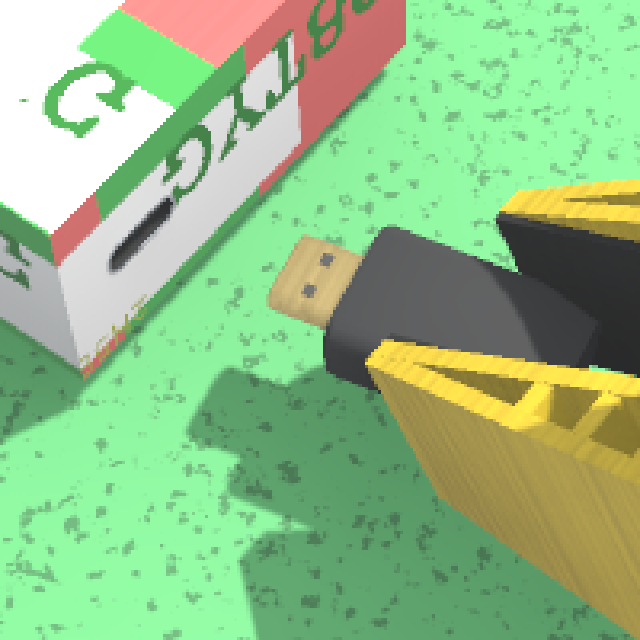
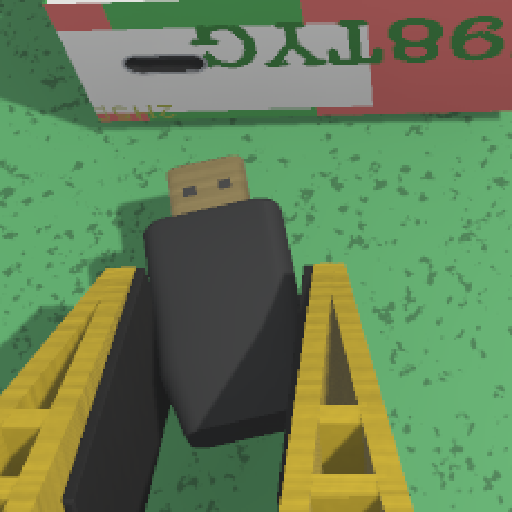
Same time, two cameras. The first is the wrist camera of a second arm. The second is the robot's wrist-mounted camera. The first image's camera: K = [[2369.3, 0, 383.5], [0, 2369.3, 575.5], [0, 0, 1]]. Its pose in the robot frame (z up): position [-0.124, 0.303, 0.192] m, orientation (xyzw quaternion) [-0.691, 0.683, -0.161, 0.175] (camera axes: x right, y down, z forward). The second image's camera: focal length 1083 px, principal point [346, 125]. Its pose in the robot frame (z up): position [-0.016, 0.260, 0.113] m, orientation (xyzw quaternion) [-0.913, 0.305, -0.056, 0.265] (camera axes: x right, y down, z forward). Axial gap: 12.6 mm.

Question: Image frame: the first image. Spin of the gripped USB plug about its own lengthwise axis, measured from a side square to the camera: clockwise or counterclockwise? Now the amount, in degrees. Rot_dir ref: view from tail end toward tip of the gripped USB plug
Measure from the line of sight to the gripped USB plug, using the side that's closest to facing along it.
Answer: 31° clockwise
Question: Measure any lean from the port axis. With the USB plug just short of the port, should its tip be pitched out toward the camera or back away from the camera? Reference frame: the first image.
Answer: Back away from the camera
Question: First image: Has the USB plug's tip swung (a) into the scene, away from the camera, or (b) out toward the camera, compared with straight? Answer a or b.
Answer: b
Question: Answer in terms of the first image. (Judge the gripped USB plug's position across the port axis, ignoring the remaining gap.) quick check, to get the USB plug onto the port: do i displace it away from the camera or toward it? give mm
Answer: toward the camera, 3.2 mm
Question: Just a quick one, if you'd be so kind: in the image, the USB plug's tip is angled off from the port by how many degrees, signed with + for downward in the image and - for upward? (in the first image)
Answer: +11°
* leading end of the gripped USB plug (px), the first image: [285, 270]
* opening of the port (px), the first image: [141, 234]
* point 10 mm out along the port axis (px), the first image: [226, 288]
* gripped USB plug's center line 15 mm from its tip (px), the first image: [435, 328]
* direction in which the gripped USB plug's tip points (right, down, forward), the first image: [-0.91, -0.37, 0.20]
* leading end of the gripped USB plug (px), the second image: [204, 165]
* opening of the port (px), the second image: [164, 63]
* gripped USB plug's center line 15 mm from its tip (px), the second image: [225, 295]
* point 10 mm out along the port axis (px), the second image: [156, 141]
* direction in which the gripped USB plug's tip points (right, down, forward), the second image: [-0.21, -0.84, 0.51]
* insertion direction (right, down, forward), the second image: [0.01, -0.86, 0.52]
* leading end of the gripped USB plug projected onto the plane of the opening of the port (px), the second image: [213, 67]
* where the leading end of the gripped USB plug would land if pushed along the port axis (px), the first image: [178, 202]
